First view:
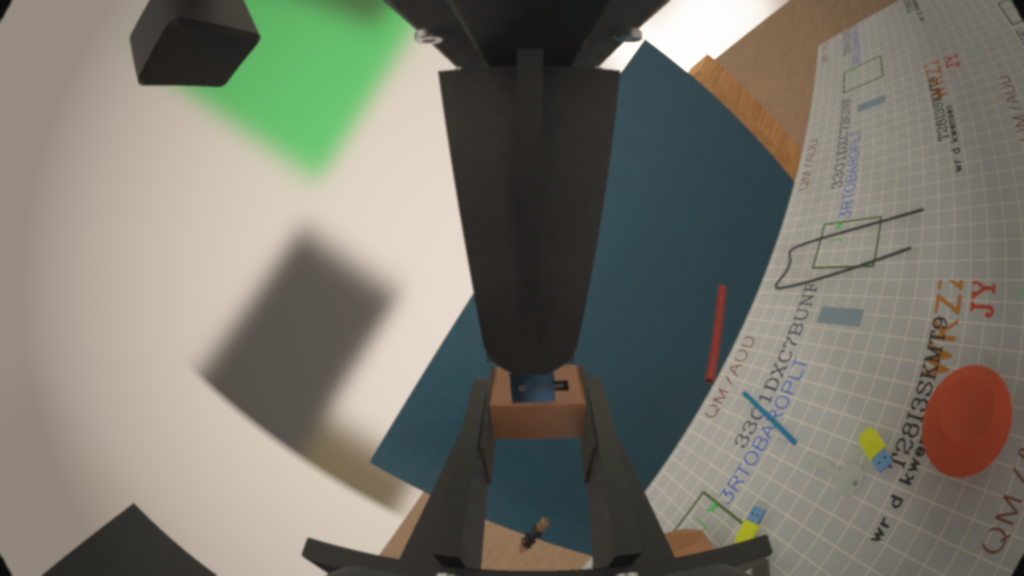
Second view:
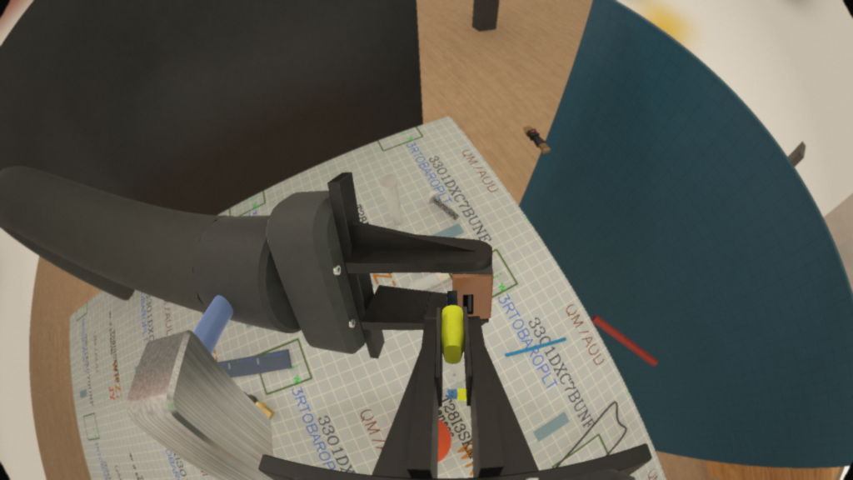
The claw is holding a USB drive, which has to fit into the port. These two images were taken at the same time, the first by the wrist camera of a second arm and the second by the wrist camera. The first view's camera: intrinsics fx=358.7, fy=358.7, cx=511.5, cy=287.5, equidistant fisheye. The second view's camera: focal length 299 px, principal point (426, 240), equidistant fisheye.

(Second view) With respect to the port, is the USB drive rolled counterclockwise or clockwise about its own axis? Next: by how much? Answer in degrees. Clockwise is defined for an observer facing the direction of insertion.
0°
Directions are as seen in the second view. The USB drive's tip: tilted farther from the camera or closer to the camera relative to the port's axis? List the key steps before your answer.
If it were straight, the USB drive would be seen about 40° from end-on
It's seen about 38° from end-on
Its back end leans 40 - 38 = 2° closer to the camera, so its tip points farther from the camera
Answer: farther
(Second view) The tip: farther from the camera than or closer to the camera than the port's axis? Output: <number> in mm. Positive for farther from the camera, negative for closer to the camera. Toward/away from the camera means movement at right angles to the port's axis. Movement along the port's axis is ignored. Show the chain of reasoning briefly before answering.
The second view: tip at (452, 300), port at (468, 304)
The first view: tip at (533, 397), port at (547, 386)
Let g be the gap along the axis, d the offset away from the second view's camera, and s the offset to the right in the second view
s ≈ -7.1 mm
In the second view it looks -2.5 mm out along the axis: 0.66 g + 0.75 d + 0.03 s = -2.5
In the first view it looks -4.1 mm across the axis (right is positive): 1.0 d - 0.08 s = -4.1
Solving: g = 1.8 mm, d = -4.7 mm
Answer: -4.7
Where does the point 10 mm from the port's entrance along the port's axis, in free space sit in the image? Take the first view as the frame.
(548, 359)
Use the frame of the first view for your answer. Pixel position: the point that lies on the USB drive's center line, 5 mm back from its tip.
(532, 384)
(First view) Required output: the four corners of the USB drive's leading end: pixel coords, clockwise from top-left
(512, 393), (554, 391), (555, 401), (511, 404)
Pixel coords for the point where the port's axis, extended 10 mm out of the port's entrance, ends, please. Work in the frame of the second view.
(469, 319)
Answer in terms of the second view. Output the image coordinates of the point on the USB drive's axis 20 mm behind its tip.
(452, 330)
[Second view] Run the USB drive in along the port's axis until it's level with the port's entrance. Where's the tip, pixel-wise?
(452, 298)
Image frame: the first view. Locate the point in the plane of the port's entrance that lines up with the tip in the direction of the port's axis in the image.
(533, 402)
